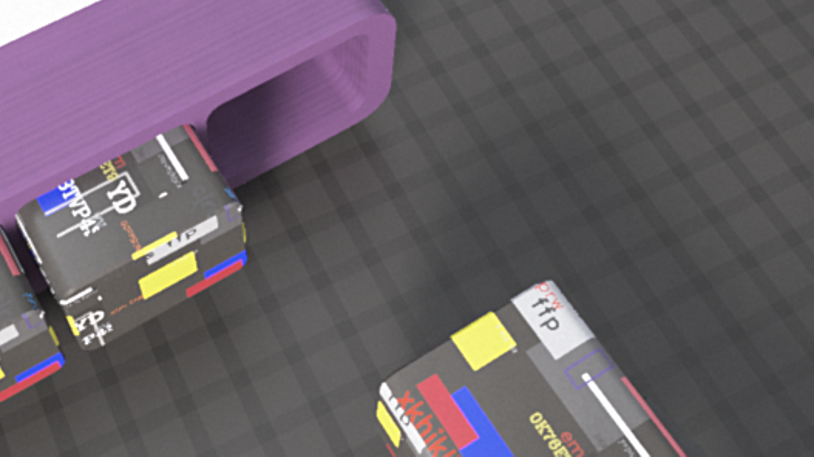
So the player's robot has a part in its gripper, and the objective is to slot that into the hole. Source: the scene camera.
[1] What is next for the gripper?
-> It's lined up and straight, so slide it straight in.

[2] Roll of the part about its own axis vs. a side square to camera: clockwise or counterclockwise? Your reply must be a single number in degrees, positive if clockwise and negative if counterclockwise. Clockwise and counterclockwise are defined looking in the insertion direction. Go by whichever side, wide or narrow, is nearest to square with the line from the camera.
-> 16

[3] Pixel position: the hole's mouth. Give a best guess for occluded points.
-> (290, 109)

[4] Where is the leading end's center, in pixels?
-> (460, 354)

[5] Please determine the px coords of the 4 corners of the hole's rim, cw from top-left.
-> (204, 112), (369, 28), (365, 106), (215, 185)

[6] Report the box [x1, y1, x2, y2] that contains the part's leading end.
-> [376, 275, 550, 428]

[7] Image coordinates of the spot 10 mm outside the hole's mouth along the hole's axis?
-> (310, 137)

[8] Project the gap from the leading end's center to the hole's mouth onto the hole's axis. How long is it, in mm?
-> 78 mm

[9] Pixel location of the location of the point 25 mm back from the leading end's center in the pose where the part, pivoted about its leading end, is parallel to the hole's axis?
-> (525, 447)

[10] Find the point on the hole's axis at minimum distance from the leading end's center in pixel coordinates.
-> (461, 354)

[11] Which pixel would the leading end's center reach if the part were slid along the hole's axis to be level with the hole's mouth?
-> (290, 109)
